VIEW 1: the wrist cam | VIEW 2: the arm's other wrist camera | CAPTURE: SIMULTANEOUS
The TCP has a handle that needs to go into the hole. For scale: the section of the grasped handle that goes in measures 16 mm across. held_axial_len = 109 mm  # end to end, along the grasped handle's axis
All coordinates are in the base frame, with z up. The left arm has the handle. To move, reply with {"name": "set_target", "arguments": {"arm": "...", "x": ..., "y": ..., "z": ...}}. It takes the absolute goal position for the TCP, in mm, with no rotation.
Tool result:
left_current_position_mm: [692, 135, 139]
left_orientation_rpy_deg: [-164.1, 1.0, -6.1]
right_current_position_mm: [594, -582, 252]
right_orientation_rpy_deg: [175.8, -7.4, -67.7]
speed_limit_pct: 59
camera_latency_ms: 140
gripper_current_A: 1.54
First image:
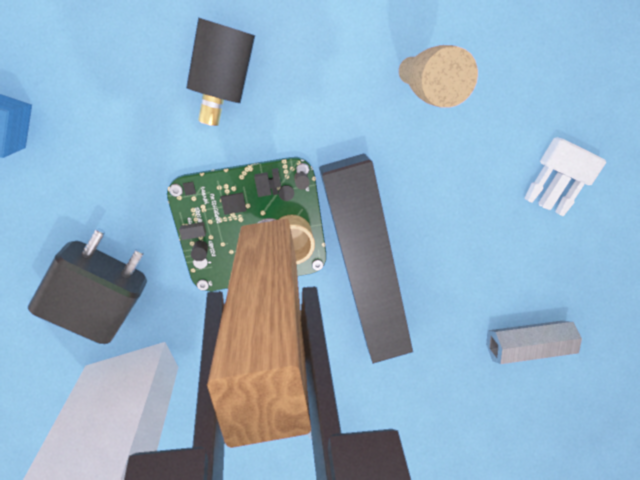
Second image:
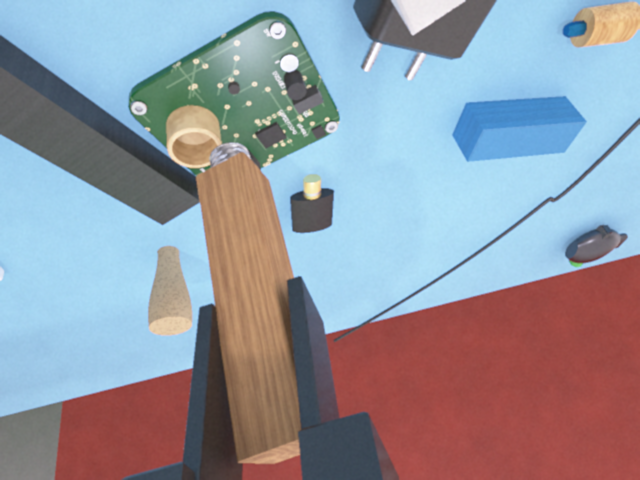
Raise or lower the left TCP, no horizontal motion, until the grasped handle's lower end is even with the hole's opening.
{"name": "set_target", "arguments": {"arm": "left", "x": 692, "y": 135, "z": 137}}
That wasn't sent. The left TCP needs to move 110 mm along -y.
{"name": "set_target", "arguments": {"arm": "left", "x": 692, "y": 25, "z": 139}}
